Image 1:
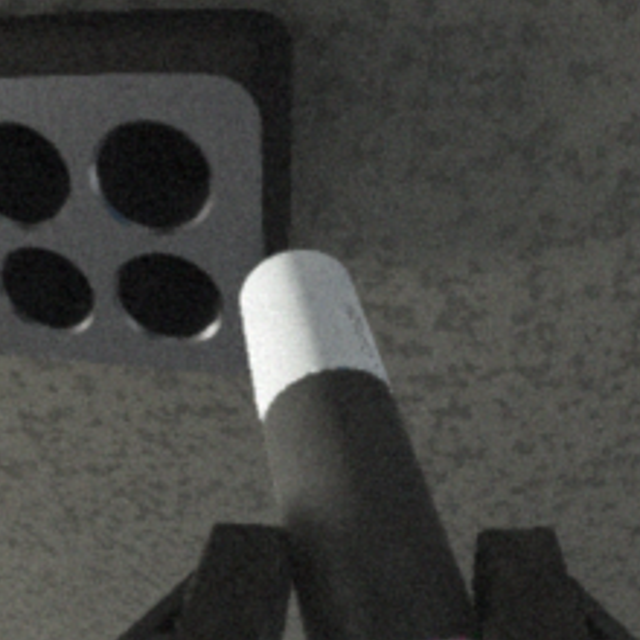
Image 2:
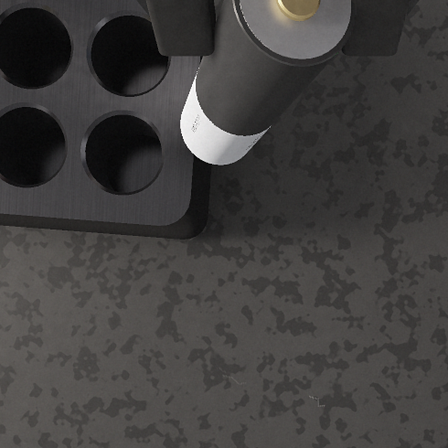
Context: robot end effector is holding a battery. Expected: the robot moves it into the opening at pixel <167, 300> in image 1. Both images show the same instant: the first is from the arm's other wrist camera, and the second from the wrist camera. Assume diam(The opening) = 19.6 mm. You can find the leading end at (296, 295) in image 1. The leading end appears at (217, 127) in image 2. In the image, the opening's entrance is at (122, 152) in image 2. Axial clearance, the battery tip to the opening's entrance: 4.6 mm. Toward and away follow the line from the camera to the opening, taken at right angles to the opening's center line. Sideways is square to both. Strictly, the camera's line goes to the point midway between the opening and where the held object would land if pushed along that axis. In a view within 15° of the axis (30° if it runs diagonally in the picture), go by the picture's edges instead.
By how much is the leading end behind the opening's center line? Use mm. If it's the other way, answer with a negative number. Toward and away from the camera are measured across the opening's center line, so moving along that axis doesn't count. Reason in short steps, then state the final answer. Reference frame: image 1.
Image 1: leading end at (296, 295), opening at (167, 300)
Image 2: leading end at (217, 127), opening at (122, 152)
Let g be the gap along the axis, d the offset away from image 1's camera, and s the offset to the right in image 1
s ≈ 21.2 mm
In image 1 it looks -8.6 mm out along the axis: 0.68 g + 0.73 d - 0.09 s = -8.6
In image 2 it looks -20.3 mm across the axis (down is positive): 0.93 d - 0.37 s = -20.3
Solving: g = 4.5 mm, d = -13.4 mm
Answer: -13.4
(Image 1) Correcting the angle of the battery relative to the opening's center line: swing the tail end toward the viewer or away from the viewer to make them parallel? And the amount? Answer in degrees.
away, 6°
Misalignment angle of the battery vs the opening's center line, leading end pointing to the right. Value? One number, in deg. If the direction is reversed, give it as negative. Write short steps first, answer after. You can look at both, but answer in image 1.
Leading end at (296, 295)
50 mm back along its center line: (370, 560)
If it were straight, that would be at (253, 570)
The difference has a component of 106.3 px to the right
At about 8.61 px/mm, that's 106.3 / 8.61 = 12.3 mm
Its tail end leans asin(12.3 / 50) = 14° that way, so its leading end points to the left
Answer: -14
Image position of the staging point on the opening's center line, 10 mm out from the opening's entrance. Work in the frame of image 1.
(152, 338)
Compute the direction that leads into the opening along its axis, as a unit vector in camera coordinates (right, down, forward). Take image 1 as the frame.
[0.02, -0.66, 0.75]
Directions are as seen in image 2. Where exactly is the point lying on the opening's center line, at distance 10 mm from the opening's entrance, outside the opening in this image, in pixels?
(111, 142)
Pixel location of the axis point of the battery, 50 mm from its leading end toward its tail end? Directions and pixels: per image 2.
(269, 43)
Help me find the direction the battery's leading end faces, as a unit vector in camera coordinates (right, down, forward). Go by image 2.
[-0.27, -0.05, 0.96]
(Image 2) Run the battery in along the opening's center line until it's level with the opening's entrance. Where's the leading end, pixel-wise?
(219, 132)
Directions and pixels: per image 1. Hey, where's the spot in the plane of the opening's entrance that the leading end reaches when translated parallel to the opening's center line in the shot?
(299, 278)
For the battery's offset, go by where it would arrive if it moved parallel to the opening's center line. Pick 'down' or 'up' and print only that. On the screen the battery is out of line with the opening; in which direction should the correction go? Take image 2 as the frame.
down
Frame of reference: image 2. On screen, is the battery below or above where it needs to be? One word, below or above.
above
